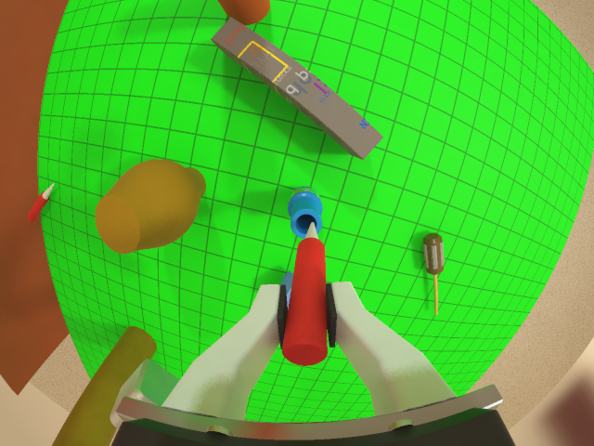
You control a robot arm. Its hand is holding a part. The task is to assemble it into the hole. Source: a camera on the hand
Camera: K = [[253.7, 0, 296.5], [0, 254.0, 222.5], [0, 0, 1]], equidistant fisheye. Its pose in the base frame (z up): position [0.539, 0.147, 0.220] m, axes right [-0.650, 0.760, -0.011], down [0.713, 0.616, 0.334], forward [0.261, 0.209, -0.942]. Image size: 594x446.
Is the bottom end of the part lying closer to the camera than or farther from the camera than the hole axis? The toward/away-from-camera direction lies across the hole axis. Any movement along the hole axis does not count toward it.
closer
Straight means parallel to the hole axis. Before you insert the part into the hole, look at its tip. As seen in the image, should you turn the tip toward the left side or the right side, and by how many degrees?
The left side, 4.4 degrees
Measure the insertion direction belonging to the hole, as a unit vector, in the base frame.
[0.00, 0.00, -1.00]
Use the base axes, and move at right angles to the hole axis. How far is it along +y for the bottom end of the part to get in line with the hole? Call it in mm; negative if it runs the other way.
-1.8
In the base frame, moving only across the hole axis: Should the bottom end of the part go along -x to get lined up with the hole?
no
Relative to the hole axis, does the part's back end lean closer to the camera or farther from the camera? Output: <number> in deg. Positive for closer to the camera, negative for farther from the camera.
-5.4
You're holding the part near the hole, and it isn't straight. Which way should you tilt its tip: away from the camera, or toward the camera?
away
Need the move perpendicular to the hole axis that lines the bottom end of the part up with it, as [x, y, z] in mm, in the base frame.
[3.9, -1.8, 0.0]
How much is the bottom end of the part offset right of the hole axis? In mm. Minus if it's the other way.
4.1
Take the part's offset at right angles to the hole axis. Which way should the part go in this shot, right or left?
It should go left.
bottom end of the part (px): (312, 223)
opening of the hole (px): (306, 224)
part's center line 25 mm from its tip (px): (311, 243)
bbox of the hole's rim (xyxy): [295, 214, 316, 234]
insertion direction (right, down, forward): [0.01, -0.33, 0.94]
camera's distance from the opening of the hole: 16.7 cm
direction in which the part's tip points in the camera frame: [0.08, -0.43, 0.90]
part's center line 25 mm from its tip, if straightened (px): (314, 238)
